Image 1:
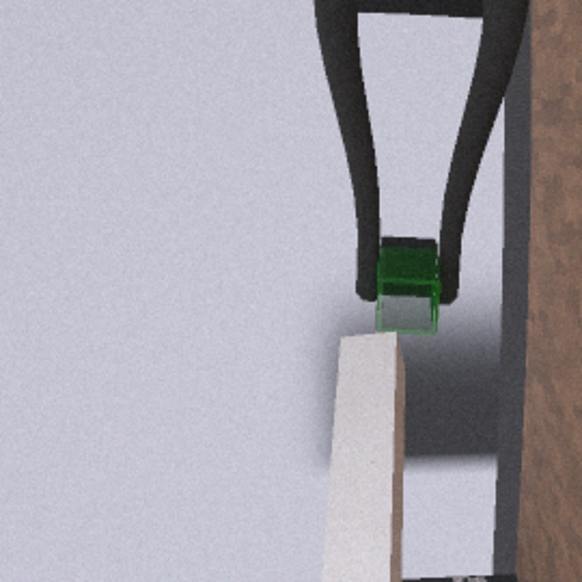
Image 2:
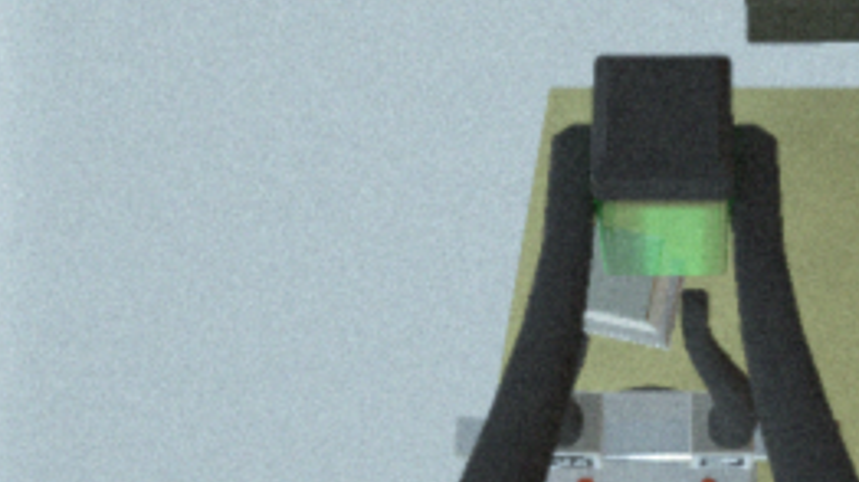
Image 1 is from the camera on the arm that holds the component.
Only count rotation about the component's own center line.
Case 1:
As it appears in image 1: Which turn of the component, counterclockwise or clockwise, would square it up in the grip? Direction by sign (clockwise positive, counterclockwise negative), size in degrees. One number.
+12
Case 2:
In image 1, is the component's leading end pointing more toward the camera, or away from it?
Away
